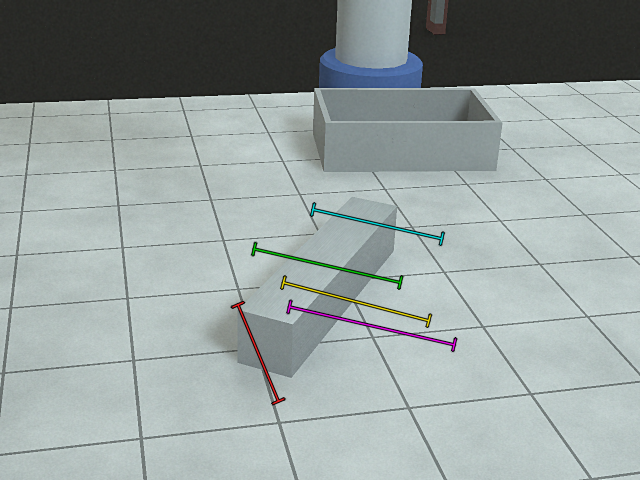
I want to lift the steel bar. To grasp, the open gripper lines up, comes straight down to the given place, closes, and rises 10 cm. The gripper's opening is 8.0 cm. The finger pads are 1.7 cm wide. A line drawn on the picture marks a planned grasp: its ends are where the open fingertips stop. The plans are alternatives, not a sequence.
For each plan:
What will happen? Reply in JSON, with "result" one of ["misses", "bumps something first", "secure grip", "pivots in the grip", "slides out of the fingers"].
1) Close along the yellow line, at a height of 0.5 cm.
{"result": "secure grip"}
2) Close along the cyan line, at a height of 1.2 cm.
{"result": "pivots in the grip"}
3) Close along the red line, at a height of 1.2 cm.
{"result": "slides out of the fingers"}
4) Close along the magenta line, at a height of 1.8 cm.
{"result": "bumps something first"}
